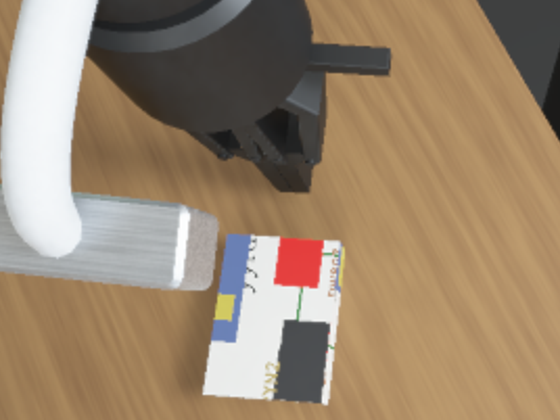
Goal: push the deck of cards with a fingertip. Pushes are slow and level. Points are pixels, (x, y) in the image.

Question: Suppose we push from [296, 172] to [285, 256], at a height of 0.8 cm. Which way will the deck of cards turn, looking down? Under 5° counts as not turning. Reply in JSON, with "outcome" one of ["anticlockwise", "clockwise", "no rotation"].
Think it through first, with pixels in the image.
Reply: In the image, it goes mostly down.
The center of mass is at [277, 318].
The push's line passes through the center of mass.
Pushing down, through the center of mass, slides it with almost no turn.
Answer: {"outcome": "no rotation"}
